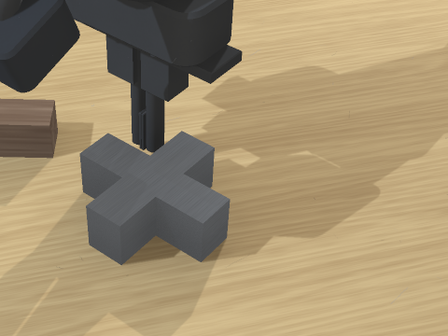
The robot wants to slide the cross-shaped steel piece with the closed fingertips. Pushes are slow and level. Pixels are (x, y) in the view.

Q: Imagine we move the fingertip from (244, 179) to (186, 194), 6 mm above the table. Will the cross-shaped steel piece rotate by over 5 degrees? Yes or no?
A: Yes
